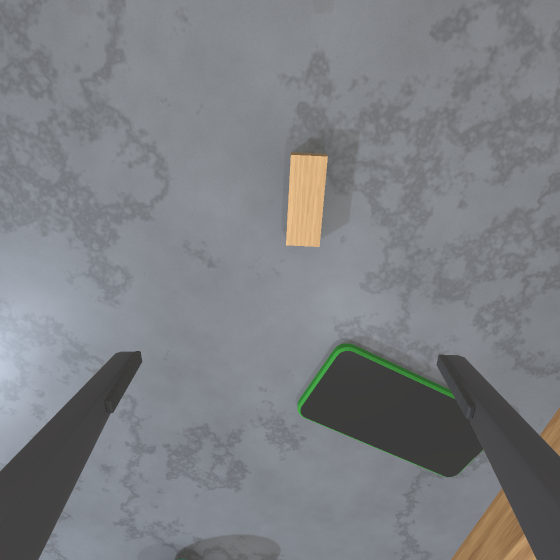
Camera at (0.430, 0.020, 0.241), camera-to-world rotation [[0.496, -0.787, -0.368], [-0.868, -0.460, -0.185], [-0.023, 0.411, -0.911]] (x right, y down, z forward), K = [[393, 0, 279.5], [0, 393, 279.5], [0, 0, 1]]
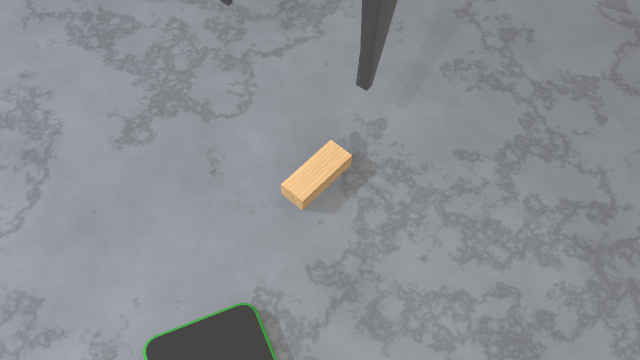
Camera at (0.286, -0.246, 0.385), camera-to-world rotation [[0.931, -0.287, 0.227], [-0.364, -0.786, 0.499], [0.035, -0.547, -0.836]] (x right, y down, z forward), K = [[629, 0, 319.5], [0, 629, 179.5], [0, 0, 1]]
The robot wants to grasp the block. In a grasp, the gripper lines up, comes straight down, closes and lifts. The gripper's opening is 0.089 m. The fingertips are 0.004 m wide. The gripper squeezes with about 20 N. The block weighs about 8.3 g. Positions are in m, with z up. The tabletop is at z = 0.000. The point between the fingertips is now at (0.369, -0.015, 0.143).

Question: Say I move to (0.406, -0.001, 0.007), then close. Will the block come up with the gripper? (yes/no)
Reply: yes
